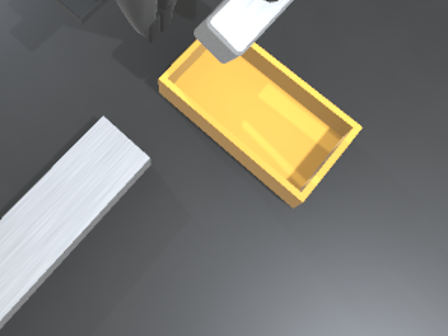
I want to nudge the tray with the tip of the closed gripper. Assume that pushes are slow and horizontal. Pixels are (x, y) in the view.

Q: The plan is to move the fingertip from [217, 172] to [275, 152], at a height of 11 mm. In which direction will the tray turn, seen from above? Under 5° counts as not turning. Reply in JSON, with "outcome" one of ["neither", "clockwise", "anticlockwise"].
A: {"outcome": "anticlockwise"}

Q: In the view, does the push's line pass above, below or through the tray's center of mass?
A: Below it

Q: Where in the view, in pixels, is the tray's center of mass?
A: [254, 110]

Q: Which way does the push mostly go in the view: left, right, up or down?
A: right
